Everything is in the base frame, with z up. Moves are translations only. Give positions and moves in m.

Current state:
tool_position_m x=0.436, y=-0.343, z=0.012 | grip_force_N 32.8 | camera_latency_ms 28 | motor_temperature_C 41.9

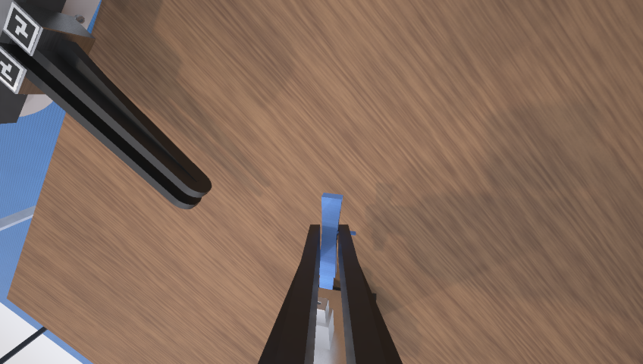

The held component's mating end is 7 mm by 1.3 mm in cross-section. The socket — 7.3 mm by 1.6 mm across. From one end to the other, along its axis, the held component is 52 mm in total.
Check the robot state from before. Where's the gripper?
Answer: x=0.436, y=-0.343, z=0.012
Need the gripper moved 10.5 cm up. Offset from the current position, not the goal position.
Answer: x=0.000, y=0.000, z=0.105
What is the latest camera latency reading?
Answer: 28 ms
